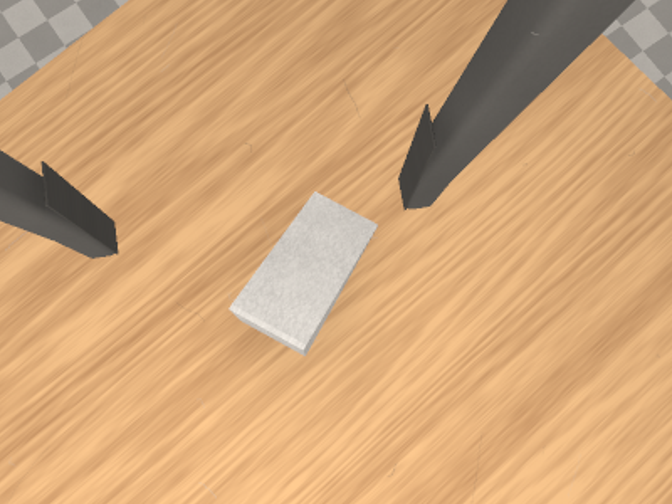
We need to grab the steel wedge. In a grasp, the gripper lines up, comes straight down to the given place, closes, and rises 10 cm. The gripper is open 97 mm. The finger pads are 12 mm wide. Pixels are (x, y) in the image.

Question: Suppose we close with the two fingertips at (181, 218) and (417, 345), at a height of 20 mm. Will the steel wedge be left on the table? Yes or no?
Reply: No
